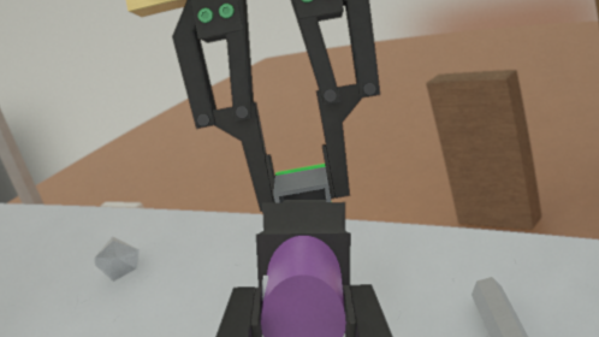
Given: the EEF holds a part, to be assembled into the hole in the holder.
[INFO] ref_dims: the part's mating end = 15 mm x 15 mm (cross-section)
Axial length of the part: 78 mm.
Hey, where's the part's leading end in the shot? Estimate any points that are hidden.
(305, 219)

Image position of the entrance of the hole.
(305, 214)

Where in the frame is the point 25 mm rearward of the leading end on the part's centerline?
(304, 245)

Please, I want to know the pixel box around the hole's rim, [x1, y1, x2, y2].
[278, 188, 332, 239]

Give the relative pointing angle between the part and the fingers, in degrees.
1.0

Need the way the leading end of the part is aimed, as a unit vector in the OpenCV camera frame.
[0.01, -0.43, 0.90]

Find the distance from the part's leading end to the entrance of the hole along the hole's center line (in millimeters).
11.9

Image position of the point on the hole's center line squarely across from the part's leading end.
(306, 224)

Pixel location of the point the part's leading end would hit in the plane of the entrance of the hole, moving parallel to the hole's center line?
(304, 208)

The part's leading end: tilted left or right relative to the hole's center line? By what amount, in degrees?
1.0 deg right

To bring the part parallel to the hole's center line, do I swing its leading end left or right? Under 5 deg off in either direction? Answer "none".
none

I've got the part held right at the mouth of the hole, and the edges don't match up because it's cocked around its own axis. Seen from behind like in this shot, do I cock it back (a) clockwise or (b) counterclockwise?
b

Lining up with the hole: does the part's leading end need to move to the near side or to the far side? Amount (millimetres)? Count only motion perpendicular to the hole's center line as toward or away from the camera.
2.1 mm to the far side

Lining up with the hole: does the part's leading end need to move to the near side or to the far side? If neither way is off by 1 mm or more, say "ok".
Far side

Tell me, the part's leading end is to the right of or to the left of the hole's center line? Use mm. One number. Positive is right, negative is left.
-0.3

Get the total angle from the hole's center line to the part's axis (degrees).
1.0
